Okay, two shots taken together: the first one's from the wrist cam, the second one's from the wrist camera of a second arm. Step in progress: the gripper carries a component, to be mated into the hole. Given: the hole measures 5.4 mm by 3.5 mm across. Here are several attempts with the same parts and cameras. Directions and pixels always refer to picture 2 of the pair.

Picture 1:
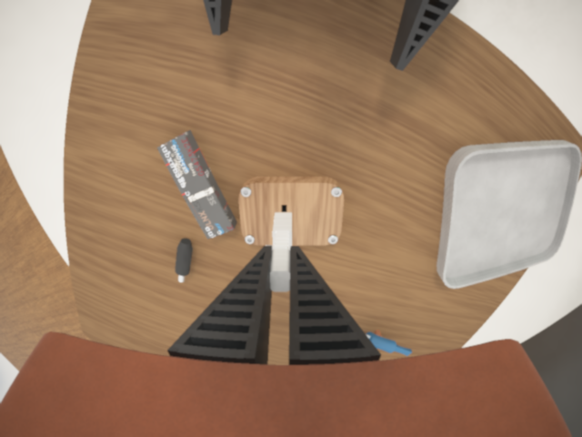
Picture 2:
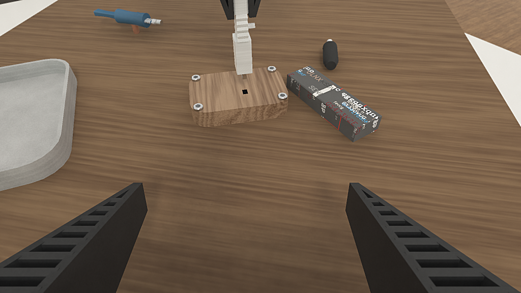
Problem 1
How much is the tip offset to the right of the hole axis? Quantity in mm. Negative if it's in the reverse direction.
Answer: 0
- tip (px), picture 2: x=244, y=77
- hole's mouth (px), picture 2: x=245, y=91
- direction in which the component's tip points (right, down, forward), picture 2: [0.02, 0.69, 0.72]
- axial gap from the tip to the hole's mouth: 12 mm

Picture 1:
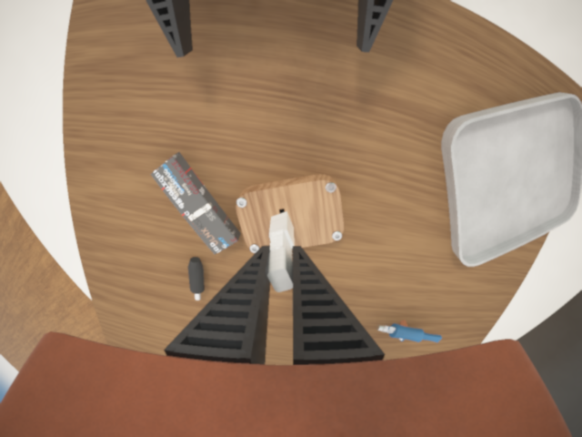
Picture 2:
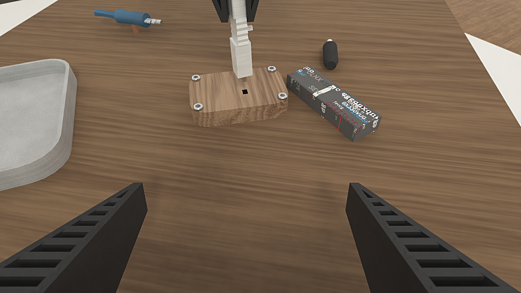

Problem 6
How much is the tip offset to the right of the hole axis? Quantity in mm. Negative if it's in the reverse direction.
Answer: -1
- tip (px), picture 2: x=243, y=80
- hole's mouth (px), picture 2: x=245, y=91
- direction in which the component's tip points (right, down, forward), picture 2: [0.04, 0.69, 0.72]
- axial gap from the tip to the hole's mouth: 10 mm
